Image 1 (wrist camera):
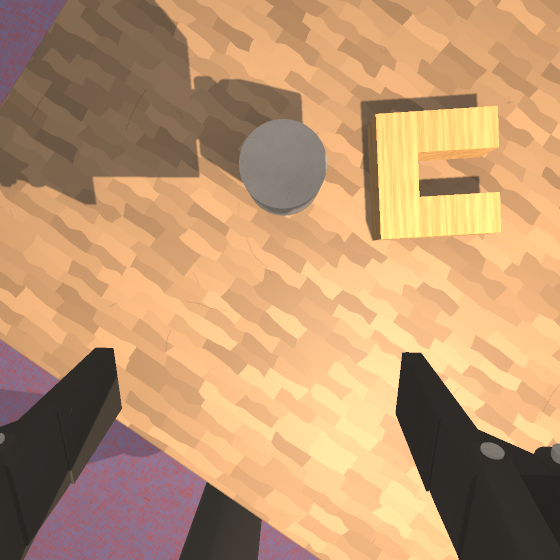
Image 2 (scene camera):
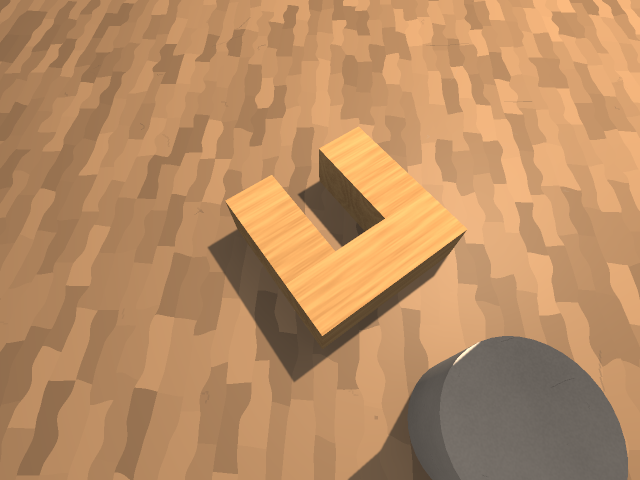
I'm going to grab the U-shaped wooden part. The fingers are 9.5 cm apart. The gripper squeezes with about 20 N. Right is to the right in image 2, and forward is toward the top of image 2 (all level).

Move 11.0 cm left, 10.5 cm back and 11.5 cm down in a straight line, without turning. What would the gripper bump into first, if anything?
Nothing
